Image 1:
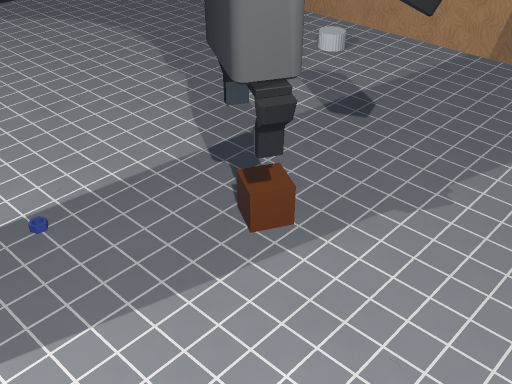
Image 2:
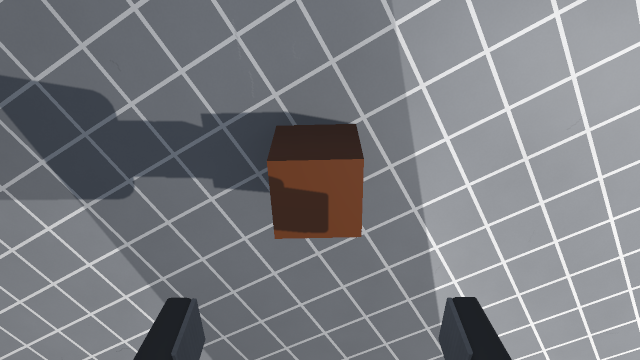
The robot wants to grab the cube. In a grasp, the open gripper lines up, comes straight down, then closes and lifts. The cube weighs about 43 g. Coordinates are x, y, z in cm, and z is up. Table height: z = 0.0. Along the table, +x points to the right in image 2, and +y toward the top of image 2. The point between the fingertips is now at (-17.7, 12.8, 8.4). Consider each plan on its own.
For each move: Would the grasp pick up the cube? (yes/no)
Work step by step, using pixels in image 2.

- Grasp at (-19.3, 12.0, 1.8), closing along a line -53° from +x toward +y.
Open fingertips: (232, 158) and (332, 264)
Their height above the table: 1.8 cm
Way in: clear.
The fingers overlap it by 1.9 cm from their tips.
They meet a corner or a slope.
That's too steep for friction to hold.
Answer: no

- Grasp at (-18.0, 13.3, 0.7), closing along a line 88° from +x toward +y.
Open fingertips: (313, 241) and (317, 104)
Their height above the table: 0.7 cm
Way in: clear.
The fingers overlap it by 2.9 cm from their tips.
Width at the pads: 3.5 cm
Once gripped, the pads press on it head-on.
Weight: about 43 g
Center of mass: (317, 179), 0.1 cm horizontally from the middle of where it's gripped
The pads can hold that.
Answer: yes
